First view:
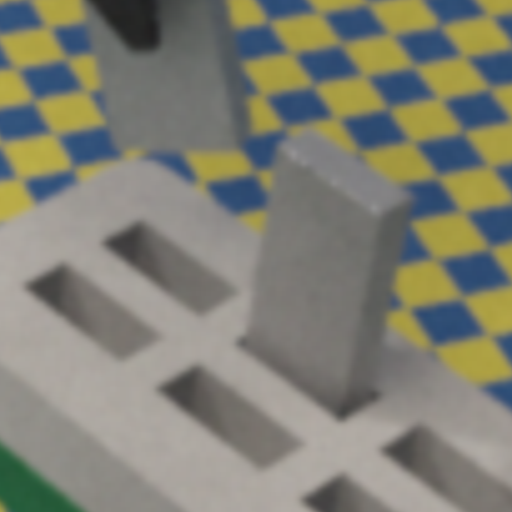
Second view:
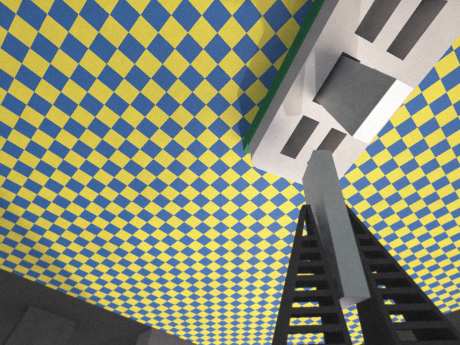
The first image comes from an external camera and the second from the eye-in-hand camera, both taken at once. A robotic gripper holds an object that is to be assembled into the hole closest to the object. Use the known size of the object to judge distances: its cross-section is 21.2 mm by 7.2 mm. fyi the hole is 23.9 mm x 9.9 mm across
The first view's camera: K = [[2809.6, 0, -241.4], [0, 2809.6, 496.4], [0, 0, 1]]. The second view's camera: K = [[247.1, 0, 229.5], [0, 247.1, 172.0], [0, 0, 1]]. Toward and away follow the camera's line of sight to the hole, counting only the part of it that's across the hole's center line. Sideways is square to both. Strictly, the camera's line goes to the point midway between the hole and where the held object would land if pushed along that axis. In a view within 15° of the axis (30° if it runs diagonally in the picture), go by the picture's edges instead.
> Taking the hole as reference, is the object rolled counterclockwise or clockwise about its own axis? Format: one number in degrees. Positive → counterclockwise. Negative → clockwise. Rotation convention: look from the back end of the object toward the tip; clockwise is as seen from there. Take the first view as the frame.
+24
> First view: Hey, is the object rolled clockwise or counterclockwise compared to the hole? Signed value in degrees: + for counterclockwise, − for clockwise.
+24
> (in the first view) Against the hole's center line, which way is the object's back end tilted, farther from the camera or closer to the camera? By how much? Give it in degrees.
9° farther
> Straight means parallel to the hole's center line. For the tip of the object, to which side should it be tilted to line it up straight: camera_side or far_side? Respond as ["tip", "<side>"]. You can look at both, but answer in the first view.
["tip", "far_side"]
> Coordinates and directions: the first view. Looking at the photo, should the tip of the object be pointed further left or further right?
It should be pointed further left.
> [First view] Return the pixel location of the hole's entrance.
(169, 267)
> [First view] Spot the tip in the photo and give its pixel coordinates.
(184, 140)
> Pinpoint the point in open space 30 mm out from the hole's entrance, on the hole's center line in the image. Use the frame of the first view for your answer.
(188, 124)
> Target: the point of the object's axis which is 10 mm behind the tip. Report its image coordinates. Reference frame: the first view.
(172, 85)
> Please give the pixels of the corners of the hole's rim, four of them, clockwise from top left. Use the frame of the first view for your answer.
(98, 242), (141, 219), (242, 292), (199, 317)
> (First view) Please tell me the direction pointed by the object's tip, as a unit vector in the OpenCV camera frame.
[0.27, 0.81, 0.52]
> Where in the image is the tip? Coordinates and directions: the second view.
(315, 165)
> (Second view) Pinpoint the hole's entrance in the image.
(299, 138)
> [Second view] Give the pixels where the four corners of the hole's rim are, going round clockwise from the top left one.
(303, 115), (319, 122), (295, 159), (279, 153)
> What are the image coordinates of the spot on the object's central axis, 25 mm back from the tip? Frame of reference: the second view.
(326, 217)
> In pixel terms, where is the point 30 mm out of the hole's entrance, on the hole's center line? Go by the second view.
(316, 169)
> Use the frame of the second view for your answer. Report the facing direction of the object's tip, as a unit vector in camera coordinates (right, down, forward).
[0.04, -0.81, 0.59]
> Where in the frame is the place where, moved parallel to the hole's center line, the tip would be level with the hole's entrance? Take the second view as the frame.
(299, 138)
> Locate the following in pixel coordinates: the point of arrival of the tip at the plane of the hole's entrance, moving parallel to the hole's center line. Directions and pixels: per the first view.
(167, 268)
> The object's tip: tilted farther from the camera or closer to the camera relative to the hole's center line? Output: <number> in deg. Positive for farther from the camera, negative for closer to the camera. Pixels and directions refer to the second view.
-15
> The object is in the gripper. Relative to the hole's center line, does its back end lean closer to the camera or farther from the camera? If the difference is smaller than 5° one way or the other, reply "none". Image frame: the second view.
farther
